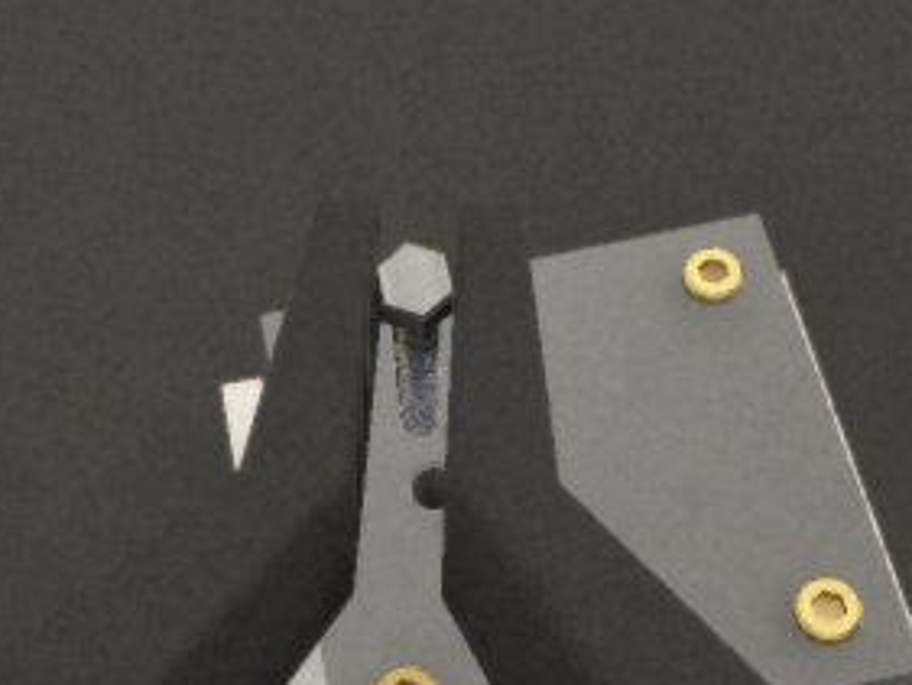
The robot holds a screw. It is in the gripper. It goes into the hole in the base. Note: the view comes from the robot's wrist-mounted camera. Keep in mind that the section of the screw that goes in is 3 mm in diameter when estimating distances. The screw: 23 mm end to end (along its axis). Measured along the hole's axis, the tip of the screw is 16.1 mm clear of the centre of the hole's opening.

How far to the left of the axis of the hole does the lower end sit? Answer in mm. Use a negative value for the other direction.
+0.4
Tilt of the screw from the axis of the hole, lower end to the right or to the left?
left
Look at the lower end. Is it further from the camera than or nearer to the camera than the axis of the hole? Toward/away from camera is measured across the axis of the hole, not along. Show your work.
Lower end at (419, 418), hole at (434, 486)
Gap along the axis ≈ 16.1 mm
Pushed straight in, it lands at (433, 518)
Its miss has a component of 31.4 px nearer to the camera
Scale that way ≈ 11.8 px/mm
Offset = 31.4 / 11.8 = 2.7 mm
So: nearer
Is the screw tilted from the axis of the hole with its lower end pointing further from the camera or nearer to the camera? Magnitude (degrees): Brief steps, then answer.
Lower end at (419, 418)
20 mm back along its center line: (415, 297)
If it were straight, that would be at (396, 262)
The difference has a component of 35.4 px nearer to the camera
At about 13.81 px/mm, that's 35.4 / 13.81 = 2.6 mm
Its top leans asin(2.6 / 20) = 7° that way, so its lower end points further from the camera
So: further, 7°
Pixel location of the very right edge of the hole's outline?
(456, 483)
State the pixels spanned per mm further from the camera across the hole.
11.7
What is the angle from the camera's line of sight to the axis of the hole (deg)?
27°
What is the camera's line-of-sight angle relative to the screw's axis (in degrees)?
21°
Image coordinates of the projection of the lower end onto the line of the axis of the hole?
(419, 384)
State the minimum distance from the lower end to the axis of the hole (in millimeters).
2.7 mm
